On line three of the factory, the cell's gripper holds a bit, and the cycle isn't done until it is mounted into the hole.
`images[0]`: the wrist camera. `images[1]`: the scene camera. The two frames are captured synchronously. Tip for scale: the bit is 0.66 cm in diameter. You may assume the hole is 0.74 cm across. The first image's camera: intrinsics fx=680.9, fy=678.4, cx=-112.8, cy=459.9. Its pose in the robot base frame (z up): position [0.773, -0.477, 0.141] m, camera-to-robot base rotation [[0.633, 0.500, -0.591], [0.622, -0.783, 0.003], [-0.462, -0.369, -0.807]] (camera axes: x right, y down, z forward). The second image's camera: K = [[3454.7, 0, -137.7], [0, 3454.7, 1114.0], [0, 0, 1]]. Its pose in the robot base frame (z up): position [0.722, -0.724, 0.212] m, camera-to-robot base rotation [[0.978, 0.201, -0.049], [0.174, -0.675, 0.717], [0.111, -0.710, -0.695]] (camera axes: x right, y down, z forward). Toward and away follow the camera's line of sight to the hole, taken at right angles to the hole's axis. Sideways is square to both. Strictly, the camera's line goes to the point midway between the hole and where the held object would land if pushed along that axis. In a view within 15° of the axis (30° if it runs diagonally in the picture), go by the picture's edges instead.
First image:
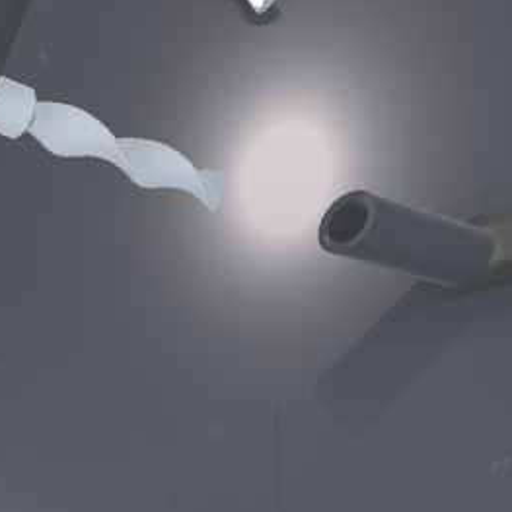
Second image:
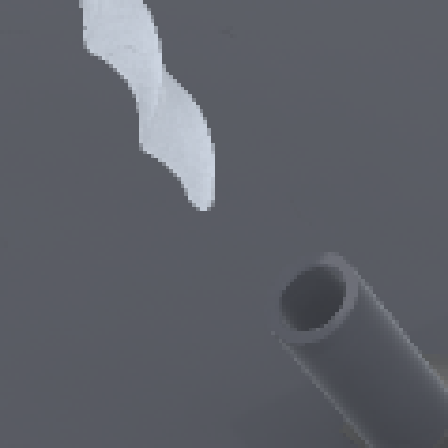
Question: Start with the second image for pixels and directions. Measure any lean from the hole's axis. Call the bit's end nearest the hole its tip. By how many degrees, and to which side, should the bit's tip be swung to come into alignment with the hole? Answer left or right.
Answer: 7 degrees, right
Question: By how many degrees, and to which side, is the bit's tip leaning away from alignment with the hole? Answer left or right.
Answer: 7 degrees, left
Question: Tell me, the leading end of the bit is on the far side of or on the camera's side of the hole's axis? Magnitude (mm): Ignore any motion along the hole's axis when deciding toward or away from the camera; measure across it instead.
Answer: 0 mm
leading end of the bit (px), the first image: (216, 191)
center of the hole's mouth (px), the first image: (345, 222)
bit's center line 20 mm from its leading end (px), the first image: (122, 154)
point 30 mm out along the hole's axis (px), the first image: (204, 179)
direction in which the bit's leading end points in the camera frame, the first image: [0.91, 0.12, 0.40]
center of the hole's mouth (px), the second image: (310, 297)
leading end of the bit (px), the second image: (199, 183)
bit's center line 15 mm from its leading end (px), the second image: (152, 96)
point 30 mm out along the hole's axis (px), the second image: (194, 153)
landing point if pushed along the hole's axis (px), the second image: (301, 308)
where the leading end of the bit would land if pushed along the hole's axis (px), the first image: (338, 227)
